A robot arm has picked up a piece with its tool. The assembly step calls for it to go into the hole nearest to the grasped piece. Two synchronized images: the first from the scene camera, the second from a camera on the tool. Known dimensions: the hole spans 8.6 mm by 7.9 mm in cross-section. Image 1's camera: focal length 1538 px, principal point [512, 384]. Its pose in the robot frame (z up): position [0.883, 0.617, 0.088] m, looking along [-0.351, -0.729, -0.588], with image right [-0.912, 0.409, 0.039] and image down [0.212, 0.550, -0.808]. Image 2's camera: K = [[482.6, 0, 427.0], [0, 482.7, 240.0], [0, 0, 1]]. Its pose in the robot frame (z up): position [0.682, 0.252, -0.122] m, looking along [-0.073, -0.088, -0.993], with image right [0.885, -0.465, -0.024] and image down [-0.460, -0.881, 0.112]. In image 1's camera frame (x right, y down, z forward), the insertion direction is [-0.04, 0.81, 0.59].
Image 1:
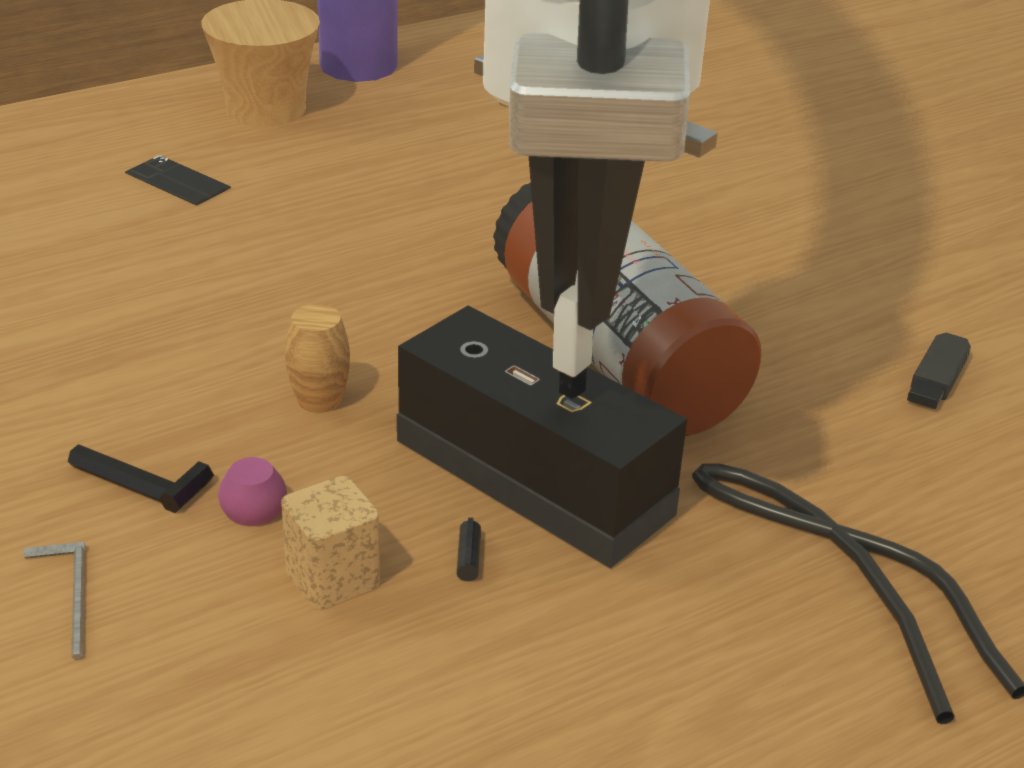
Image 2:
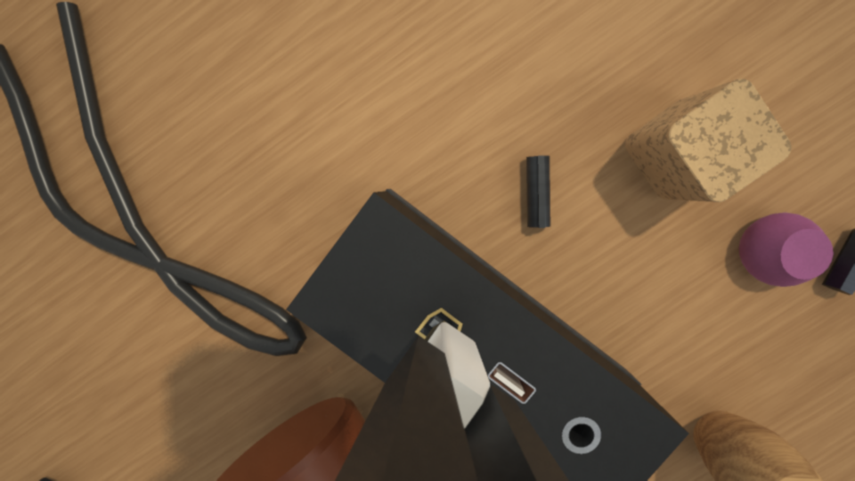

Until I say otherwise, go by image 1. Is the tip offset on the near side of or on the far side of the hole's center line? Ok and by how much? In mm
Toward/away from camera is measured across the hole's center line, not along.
far side, 1 mm
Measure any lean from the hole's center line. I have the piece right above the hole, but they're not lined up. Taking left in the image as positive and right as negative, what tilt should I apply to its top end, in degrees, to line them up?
-2°
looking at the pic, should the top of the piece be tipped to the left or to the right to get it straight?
right
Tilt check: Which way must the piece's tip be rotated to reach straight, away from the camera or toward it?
The tip must be rotated 2° toward the camera.
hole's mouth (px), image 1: [572, 402]
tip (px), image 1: [571, 391]
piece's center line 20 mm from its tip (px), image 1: [572, 347]
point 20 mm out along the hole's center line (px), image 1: [575, 357]
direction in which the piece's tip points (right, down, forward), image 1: [-0.01, 0.79, 0.62]
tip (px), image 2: [444, 337]
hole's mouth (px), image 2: [441, 329]
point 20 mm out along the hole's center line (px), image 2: [441, 355]
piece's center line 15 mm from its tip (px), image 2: [446, 355]
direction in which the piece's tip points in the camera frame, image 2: [-0.01, -0.07, 1.00]
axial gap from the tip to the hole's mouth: 4 mm
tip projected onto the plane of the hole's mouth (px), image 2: [443, 332]
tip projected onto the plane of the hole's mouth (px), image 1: [570, 400]
